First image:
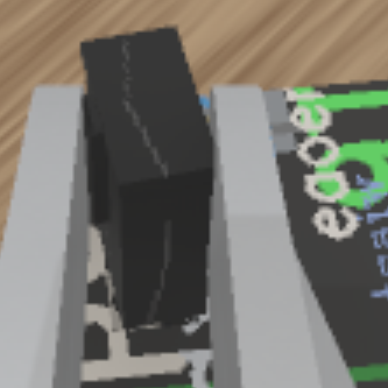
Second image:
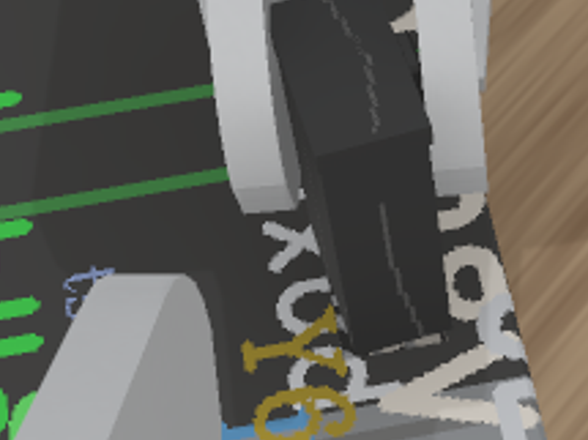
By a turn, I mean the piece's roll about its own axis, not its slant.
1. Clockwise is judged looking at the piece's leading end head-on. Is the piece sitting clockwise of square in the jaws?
yes
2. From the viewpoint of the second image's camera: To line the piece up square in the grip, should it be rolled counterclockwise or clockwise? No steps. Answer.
clockwise
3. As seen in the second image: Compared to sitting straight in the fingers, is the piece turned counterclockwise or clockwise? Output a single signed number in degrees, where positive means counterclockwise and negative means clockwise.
13
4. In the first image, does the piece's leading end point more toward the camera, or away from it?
away
